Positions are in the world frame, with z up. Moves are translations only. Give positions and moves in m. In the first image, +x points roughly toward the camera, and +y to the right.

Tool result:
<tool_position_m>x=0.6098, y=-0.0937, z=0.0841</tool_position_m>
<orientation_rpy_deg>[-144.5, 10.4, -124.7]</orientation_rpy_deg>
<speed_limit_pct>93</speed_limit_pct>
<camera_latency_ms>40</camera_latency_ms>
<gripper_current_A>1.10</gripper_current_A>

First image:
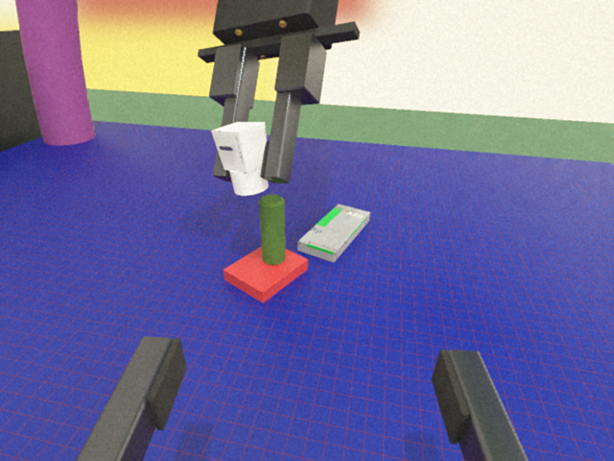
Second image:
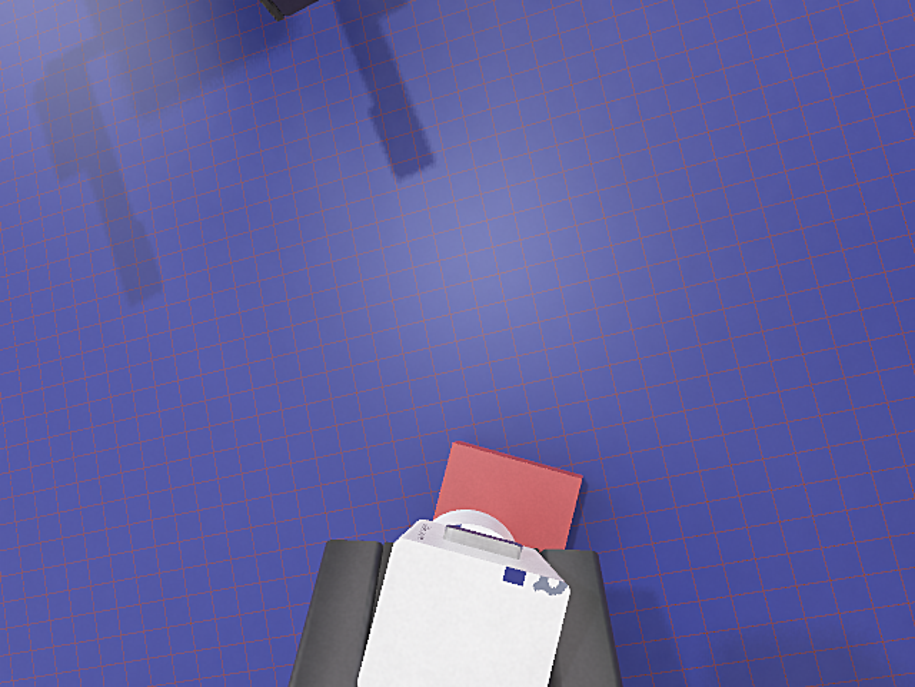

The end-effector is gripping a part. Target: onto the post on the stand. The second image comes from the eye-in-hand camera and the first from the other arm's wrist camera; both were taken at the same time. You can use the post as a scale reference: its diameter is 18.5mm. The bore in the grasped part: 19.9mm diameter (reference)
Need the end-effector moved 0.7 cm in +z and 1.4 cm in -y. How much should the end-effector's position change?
x=0.0000, y=-0.0140, z=0.0070
